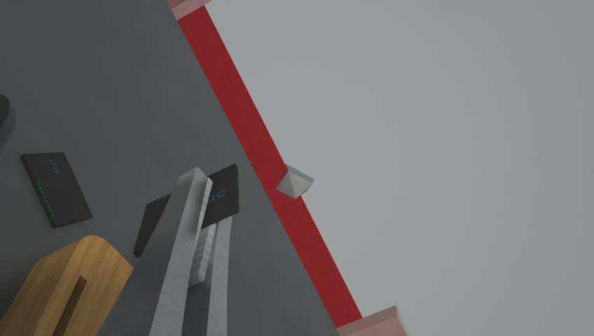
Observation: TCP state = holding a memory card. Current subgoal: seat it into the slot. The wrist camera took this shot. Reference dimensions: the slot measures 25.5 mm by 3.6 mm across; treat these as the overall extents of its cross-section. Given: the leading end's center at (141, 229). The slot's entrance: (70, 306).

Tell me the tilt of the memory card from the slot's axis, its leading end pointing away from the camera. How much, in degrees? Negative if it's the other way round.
-5
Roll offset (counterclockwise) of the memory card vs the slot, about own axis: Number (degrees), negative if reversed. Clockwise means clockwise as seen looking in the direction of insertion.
0
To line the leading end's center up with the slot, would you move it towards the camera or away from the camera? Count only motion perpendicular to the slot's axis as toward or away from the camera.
away
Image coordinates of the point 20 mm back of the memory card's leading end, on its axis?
(200, 202)
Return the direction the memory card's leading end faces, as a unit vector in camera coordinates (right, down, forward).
[-0.90, 0.41, 0.11]
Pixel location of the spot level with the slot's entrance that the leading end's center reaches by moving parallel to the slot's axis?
(44, 275)
